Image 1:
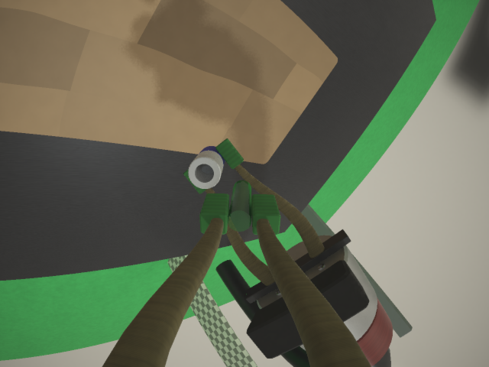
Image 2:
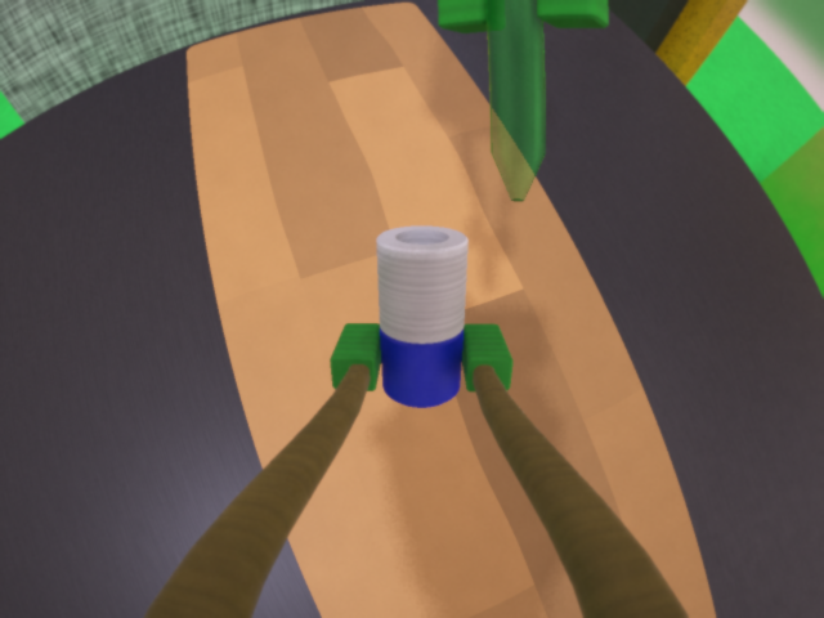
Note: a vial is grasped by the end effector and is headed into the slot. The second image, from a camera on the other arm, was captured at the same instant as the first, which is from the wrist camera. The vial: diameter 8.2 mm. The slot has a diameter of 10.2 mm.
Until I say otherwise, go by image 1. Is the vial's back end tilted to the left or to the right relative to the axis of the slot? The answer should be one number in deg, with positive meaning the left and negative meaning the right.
+1
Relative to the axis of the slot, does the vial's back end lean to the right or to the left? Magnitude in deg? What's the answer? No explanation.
left, 1°
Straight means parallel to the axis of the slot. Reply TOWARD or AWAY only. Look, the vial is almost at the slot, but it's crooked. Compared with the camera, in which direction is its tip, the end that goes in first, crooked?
TOWARD
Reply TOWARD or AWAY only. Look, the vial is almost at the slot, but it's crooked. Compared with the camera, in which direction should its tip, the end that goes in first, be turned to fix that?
AWAY
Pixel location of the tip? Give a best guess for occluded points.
[242, 183]
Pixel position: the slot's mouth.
[204, 173]
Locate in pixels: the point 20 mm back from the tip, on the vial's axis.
[241, 199]
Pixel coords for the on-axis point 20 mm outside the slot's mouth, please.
[197, 185]
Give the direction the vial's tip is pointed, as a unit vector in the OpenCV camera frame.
[0.02, -0.34, 0.94]
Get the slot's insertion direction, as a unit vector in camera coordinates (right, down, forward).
[-0.01, -0.31, 0.95]
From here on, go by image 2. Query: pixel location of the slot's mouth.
[422, 236]
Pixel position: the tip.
[517, 200]
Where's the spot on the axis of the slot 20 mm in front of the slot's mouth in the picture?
[422, 130]
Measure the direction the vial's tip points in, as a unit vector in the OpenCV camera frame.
[0.05, 0.90, 0.43]
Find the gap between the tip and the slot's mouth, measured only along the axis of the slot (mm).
10.1 mm
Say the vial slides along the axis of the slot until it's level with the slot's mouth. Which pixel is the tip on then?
[512, 261]
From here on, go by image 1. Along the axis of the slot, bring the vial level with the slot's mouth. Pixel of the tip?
[242, 177]
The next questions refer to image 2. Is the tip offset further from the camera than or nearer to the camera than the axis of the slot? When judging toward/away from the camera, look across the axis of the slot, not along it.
nearer
